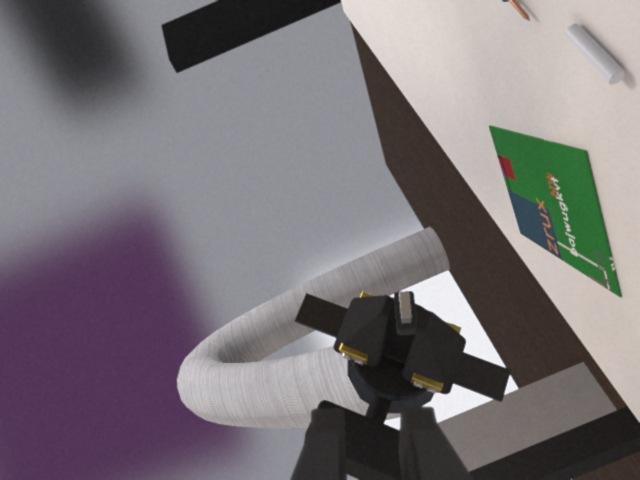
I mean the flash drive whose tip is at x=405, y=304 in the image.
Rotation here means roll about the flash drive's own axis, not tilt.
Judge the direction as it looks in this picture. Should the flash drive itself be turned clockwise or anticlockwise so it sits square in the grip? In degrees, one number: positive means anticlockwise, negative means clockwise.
-24
